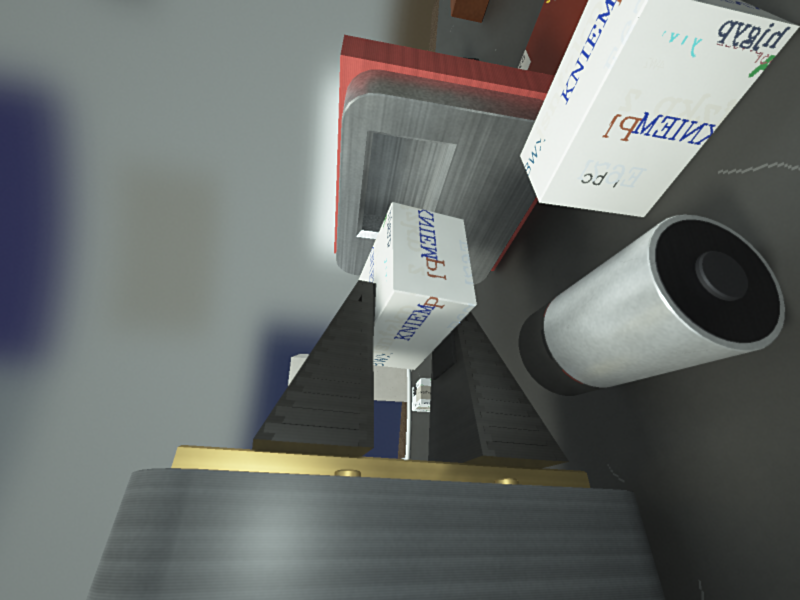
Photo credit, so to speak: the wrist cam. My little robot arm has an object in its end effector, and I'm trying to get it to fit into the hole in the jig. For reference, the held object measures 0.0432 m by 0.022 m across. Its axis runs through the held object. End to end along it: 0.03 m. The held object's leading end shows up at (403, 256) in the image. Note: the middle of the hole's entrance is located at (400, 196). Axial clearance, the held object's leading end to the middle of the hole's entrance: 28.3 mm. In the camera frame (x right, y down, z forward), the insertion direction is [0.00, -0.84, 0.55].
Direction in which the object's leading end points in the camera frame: [-0.03, -0.83, 0.56]
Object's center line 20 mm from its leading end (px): (405, 307)
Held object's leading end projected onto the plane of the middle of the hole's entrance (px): (403, 196)
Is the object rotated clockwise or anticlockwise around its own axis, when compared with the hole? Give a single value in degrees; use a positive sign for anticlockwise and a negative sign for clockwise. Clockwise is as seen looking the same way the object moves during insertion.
-10
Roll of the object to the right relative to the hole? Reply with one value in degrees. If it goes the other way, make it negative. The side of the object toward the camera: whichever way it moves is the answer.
10
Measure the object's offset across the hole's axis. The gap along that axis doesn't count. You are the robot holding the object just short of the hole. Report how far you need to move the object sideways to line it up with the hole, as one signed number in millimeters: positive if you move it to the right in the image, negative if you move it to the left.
-1.4 mm
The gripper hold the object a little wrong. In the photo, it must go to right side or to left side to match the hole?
Left side
